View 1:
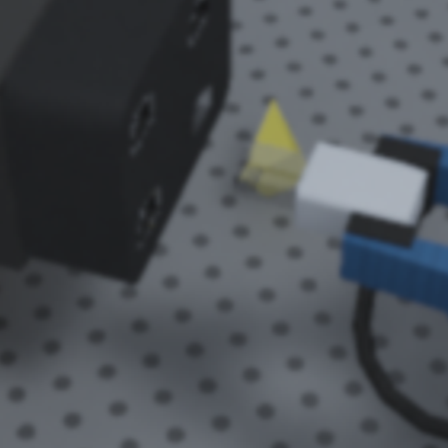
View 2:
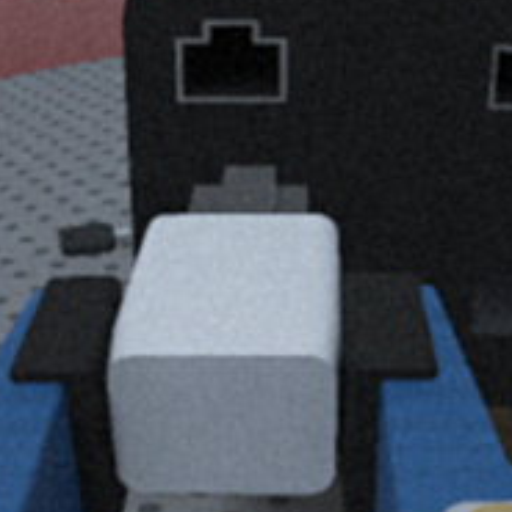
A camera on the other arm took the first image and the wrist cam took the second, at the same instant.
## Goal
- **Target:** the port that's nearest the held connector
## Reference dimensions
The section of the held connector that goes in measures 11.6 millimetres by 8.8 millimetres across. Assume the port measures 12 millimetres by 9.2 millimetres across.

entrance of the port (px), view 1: [142, 123]
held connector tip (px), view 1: [242, 167]
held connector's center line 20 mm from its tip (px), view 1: [326, 189]
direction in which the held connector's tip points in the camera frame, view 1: [-0.94, -0.25, 0.21]
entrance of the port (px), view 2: [231, 70]
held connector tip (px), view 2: [252, 214]
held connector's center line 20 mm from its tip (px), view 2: [240, 299]
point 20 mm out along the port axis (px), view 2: [221, 118]
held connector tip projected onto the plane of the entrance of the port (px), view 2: [258, 145]
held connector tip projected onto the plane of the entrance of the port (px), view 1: [149, 144]

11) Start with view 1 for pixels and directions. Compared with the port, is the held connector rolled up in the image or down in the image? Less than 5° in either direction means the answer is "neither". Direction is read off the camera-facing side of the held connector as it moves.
neither

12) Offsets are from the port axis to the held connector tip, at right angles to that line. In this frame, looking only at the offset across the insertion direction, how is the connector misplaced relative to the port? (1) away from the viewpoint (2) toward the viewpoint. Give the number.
1

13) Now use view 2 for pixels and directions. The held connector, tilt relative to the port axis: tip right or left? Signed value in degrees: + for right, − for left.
+1.1
